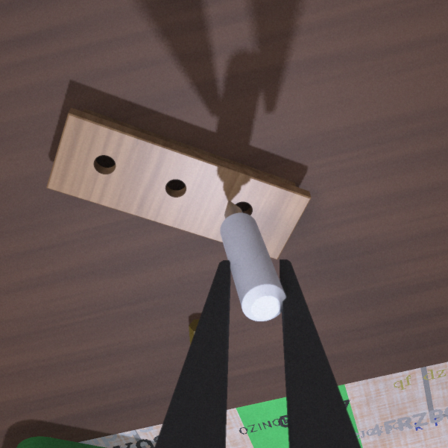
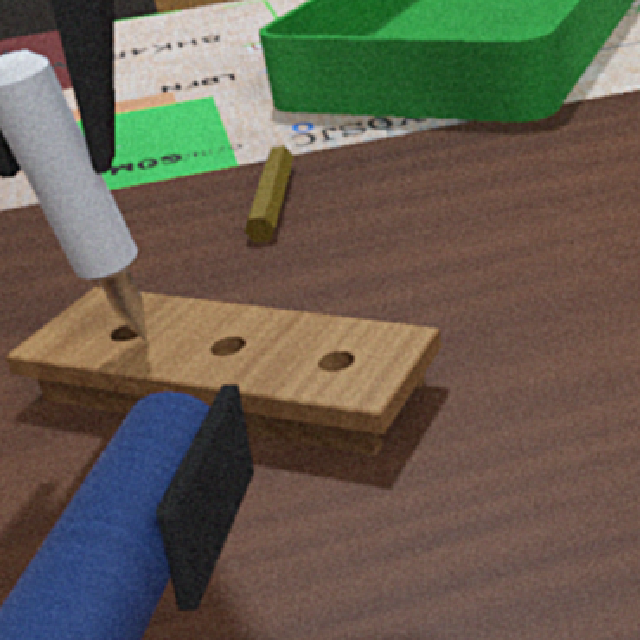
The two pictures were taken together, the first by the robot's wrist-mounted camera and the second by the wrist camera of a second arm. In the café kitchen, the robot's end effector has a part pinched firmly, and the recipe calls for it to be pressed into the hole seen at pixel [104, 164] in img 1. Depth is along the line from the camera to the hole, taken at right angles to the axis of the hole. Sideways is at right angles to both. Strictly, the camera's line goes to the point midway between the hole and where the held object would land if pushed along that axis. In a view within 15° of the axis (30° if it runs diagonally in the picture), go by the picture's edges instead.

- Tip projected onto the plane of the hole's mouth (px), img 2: (145,339)

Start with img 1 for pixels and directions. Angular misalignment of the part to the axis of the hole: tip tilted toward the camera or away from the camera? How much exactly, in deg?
Away, 5°

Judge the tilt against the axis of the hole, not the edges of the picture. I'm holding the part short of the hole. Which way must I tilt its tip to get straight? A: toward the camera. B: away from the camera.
A
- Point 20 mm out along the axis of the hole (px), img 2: (317,265)
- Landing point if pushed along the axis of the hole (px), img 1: (229,201)
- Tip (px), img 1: (229,201)

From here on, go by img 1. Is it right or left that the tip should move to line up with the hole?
Left
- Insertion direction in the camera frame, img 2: [0.08, 0.86, 0.50]
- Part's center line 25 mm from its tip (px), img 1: (242,240)
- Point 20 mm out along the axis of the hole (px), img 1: (95,198)

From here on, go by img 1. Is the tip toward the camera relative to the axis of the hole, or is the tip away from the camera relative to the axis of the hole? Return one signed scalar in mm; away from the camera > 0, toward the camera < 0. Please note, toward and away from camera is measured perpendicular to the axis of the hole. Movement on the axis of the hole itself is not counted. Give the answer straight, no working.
9.3
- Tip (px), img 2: (145,339)
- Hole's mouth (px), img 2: (336,361)
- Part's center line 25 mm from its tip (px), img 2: (91,230)

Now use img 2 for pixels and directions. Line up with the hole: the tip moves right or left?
Right

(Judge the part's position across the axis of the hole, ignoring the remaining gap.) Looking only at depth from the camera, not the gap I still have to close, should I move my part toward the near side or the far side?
Toward the near side.
